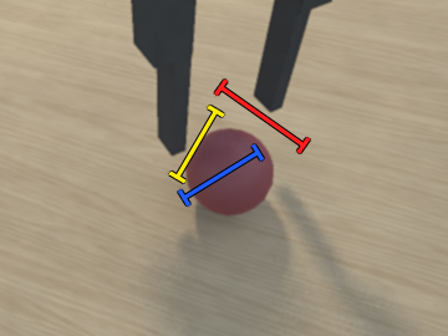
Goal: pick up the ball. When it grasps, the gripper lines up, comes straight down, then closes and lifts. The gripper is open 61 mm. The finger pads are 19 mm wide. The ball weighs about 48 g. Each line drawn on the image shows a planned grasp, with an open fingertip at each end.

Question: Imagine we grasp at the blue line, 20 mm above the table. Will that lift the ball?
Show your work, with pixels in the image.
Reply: Open fingertips: [184, 197] and [257, 152]
Way in: clear.
The fingers overlap it by 34 mm from their tips.
Width at the pads: 53 mm
Once gripped, the pads press on it head-on.
Weight: about 48 g
Center of mass: [228, 171], 4 mm horizontally from the middle of where it's gripped
The pads can hold that.
Answer: Yes
